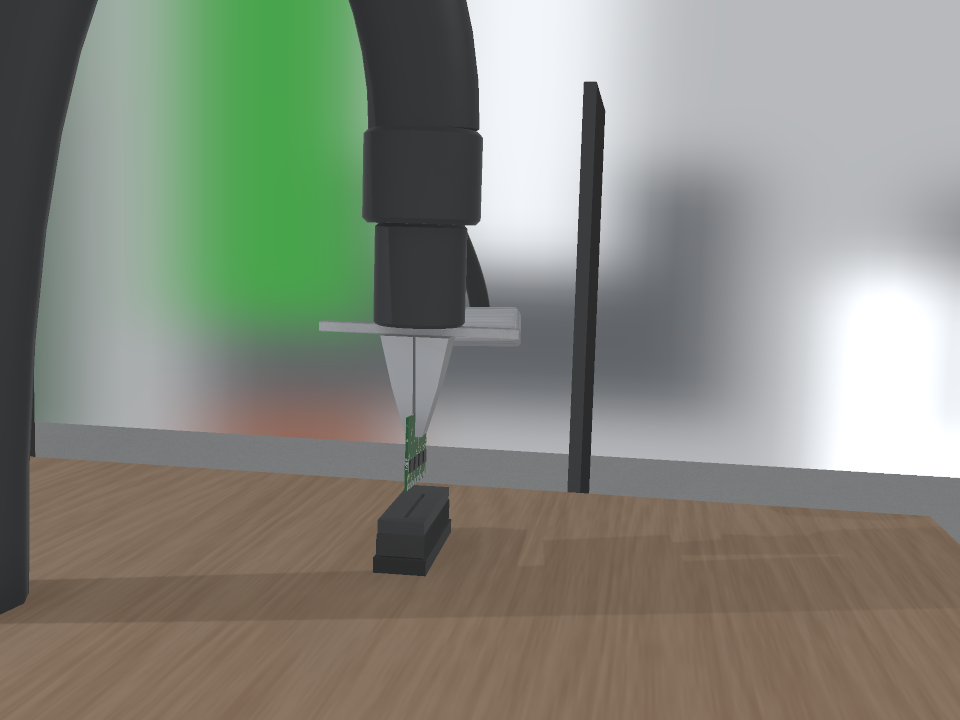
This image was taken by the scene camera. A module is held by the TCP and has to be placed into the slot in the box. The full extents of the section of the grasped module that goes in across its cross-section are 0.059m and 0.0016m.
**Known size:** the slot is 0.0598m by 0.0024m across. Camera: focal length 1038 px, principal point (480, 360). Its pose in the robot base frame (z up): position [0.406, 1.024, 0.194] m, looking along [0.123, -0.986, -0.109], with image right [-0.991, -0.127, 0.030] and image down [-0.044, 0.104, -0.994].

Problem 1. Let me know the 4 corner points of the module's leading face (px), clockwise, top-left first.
(404, 491), (422, 475), (425, 476), (407, 491)

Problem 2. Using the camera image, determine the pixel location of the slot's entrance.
(415, 505)

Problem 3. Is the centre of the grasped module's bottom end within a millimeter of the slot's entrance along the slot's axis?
no

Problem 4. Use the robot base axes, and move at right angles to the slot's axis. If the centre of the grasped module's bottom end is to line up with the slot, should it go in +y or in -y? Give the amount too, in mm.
-y, 6.6 mm

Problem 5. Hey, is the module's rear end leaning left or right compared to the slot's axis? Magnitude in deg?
0 degrees

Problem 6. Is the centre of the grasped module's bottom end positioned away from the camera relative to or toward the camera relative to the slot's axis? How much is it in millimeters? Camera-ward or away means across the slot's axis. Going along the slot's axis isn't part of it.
Can't tell exactly from this view: probably between 10.0 mm toward and 1.0 mm away. I'd look again from closer, or from another side.

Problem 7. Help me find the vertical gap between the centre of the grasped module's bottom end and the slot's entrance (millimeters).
15.6 mm

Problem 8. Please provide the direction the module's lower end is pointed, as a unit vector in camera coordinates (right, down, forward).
[-0.03, 1.00, 0.05]

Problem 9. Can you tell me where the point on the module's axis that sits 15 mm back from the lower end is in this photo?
(415, 459)

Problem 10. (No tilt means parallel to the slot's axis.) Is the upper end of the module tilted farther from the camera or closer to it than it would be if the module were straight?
farther

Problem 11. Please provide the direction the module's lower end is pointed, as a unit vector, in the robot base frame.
[-0.01, 0.06, -1.00]

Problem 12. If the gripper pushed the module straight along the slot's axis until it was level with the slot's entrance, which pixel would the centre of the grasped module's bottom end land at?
(414, 508)

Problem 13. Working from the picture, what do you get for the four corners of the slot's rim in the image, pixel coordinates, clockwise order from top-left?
(421, 494), (425, 494), (407, 517), (403, 517)

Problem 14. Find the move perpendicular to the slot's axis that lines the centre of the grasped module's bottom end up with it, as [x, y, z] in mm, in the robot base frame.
[1.0, -6.6, 0.0]

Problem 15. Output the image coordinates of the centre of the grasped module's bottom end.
(415, 483)
